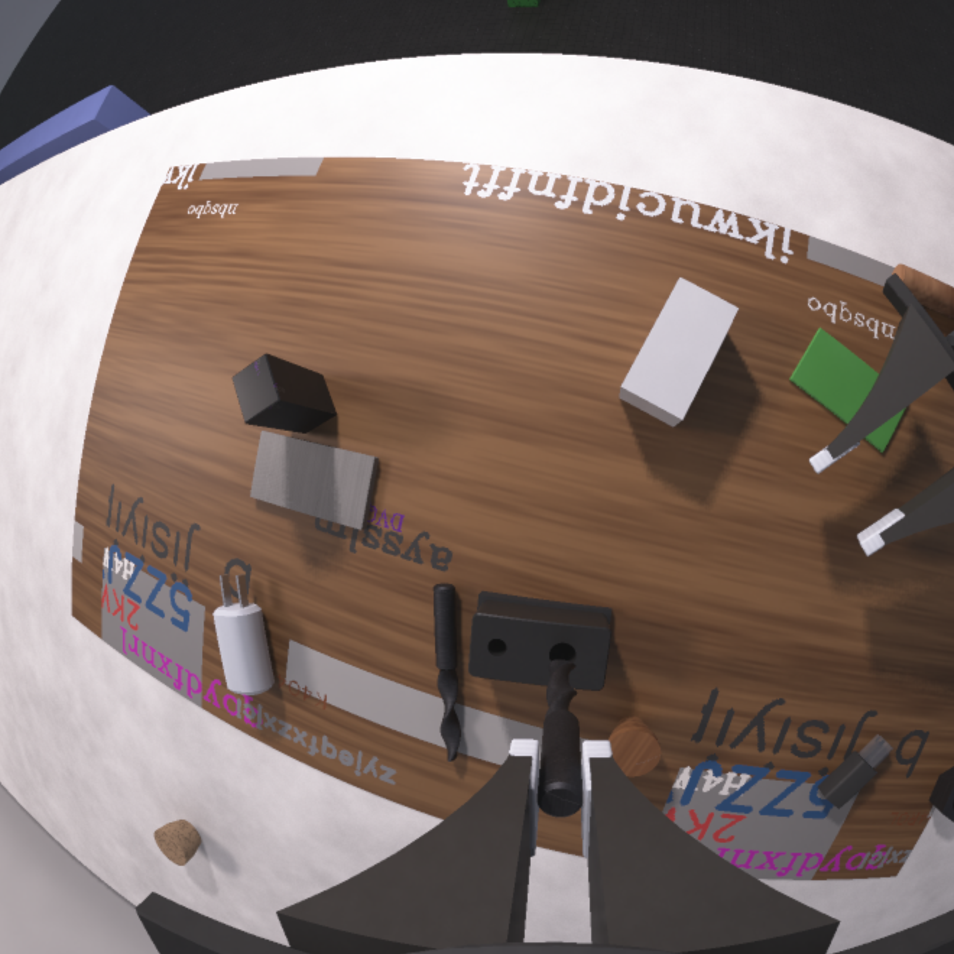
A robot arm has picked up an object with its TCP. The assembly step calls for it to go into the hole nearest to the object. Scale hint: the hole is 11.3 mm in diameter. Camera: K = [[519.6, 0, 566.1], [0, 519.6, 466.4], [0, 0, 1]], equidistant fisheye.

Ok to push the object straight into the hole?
Yes. It's lined up and straight, so guide it straight in.
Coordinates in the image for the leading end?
(562, 665)
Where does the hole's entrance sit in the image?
(562, 655)
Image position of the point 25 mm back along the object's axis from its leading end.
(561, 690)
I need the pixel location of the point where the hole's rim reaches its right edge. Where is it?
(576, 655)
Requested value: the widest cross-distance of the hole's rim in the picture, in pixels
27 px
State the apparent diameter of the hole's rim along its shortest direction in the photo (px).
25 px
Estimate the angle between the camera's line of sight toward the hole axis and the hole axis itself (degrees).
20°
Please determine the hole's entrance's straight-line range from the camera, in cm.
22.0 cm
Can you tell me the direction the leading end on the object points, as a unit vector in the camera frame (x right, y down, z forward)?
[0.00, 0.02, 1.00]
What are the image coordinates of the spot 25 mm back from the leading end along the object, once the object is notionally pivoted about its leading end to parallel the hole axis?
(561, 690)
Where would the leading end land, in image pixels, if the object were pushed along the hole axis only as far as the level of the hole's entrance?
(562, 654)
